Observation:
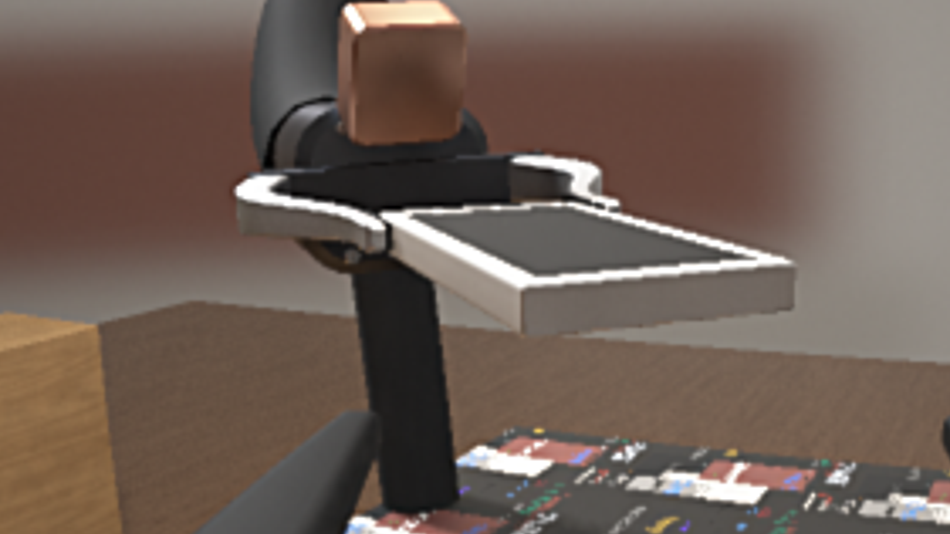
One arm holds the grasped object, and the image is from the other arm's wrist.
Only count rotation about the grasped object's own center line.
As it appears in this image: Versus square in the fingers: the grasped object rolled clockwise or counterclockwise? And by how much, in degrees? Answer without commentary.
Clockwise, 2 degrees

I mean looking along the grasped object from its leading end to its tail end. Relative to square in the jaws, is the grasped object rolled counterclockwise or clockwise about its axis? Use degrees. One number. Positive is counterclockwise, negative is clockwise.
-2
